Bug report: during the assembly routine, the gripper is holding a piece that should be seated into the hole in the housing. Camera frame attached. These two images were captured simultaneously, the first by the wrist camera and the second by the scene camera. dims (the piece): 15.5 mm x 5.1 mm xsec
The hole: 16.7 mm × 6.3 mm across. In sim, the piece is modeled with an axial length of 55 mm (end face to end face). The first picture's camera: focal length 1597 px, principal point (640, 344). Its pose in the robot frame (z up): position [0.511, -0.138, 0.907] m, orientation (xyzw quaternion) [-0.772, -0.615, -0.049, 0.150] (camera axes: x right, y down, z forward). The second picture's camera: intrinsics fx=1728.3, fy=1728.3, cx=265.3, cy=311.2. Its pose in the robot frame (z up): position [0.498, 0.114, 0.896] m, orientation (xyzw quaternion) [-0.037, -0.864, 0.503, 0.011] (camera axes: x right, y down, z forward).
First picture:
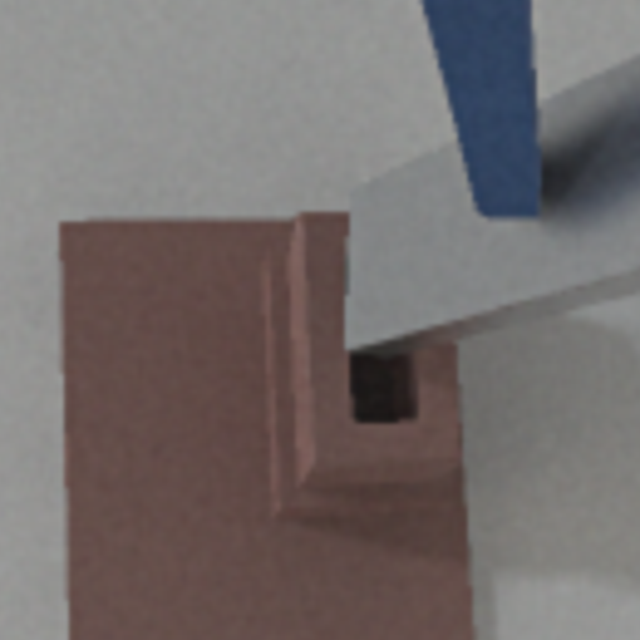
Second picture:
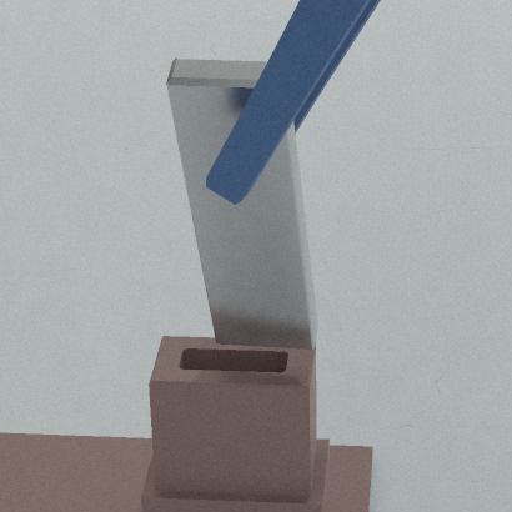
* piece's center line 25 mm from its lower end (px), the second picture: (250, 227)
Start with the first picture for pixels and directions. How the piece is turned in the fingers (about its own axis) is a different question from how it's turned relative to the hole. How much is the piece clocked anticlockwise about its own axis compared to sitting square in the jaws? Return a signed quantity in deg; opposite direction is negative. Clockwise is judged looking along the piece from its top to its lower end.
-1
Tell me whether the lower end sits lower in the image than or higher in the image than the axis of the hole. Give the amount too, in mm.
5.1 mm higher
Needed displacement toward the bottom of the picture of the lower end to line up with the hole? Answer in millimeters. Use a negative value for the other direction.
5.1
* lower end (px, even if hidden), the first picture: (368, 273)
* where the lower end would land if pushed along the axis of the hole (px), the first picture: (364, 281)
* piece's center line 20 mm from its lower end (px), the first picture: (474, 235)
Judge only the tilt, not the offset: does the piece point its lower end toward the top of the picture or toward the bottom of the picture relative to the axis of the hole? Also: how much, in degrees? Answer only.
1 deg up
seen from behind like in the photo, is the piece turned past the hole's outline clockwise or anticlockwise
clockwise
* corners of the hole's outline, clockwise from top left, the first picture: (343, 250), (409, 249), (419, 421), (352, 424)
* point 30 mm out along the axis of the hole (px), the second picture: (228, 186)
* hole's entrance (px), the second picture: (233, 360)
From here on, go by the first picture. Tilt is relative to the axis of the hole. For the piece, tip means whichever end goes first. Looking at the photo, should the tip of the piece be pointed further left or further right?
It should be pointed further right.
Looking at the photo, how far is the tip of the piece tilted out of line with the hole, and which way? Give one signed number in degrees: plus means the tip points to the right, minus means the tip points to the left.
-20°
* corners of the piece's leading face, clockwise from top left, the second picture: (223, 324), (315, 329), (312, 350), (219, 345)
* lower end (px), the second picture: (267, 337)
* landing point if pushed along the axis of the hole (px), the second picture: (268, 357)
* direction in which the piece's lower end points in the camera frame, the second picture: [0.10, 0.65, 0.76]
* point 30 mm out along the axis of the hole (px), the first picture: (422, 266)
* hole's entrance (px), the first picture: (381, 335)
